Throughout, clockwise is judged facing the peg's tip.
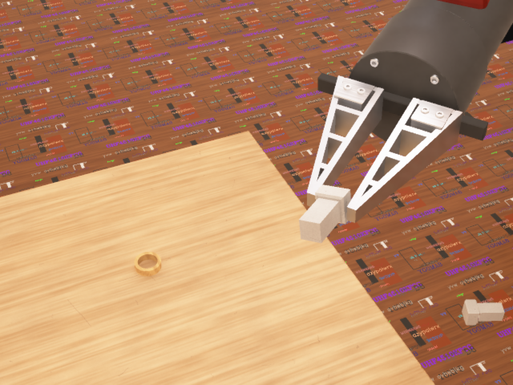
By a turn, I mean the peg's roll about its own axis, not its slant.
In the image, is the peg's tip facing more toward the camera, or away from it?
Toward
